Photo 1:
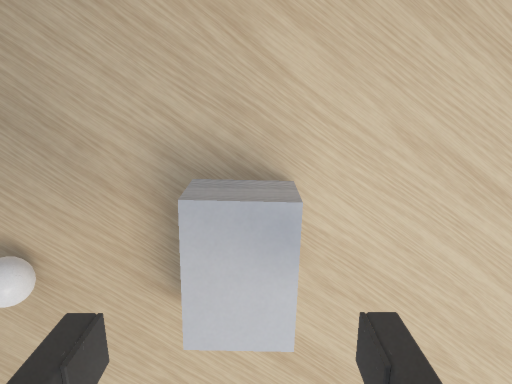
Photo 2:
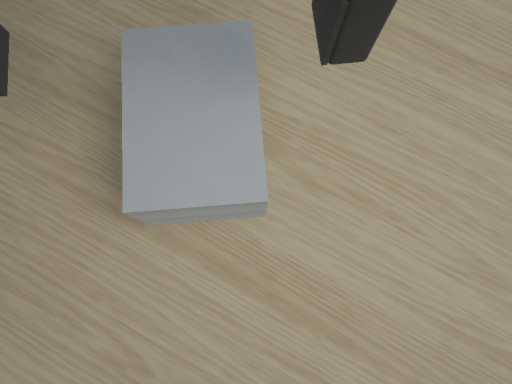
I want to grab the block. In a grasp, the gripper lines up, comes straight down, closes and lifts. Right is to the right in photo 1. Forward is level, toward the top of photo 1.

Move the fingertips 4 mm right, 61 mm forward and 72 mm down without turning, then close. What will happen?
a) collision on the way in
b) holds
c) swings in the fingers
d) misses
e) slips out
d

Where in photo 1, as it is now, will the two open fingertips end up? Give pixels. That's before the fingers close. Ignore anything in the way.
(152, 160) and (337, 160)

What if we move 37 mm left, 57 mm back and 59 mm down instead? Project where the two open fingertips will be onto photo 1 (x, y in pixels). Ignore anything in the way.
(96, 351) and (264, 351)

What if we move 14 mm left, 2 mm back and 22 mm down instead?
(96, 310) and (315, 309)
